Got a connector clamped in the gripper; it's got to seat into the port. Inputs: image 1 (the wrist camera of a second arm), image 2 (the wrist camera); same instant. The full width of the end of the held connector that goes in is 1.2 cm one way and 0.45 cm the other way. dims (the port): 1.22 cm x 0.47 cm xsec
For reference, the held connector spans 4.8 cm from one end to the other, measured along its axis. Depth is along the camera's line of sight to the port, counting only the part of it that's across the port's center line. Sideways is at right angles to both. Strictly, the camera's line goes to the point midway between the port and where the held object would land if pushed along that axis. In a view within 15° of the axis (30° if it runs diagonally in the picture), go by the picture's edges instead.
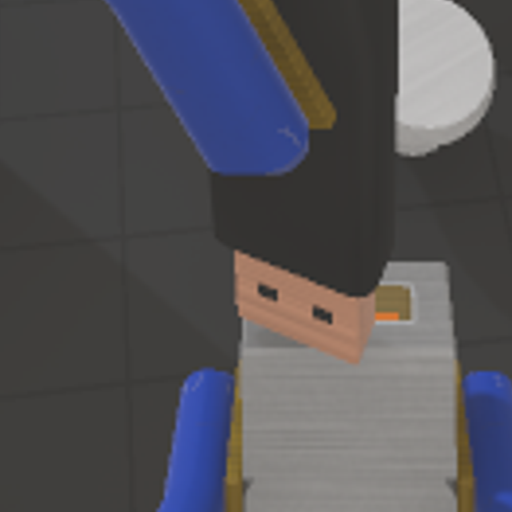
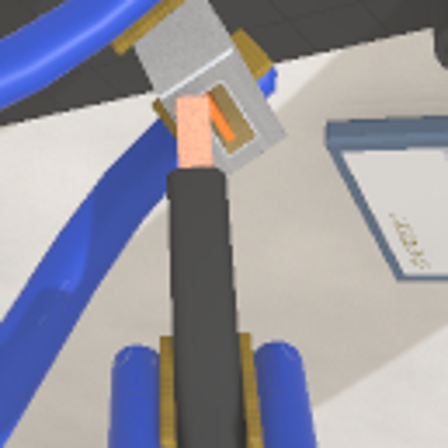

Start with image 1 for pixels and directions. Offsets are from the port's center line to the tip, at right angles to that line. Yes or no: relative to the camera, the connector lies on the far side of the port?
No
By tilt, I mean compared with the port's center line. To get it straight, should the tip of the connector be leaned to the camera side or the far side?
Lean it 20° to the camera side.
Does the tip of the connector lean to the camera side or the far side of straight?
It leans to the far side, by 20°.
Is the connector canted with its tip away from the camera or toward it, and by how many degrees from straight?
Tip away from the camera, 20°
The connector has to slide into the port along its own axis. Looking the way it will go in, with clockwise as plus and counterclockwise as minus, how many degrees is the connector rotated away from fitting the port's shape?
+23°
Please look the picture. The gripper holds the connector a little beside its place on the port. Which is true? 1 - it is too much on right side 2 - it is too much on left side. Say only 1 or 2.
2
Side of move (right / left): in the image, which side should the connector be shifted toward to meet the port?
Right
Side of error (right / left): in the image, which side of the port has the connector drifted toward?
Left
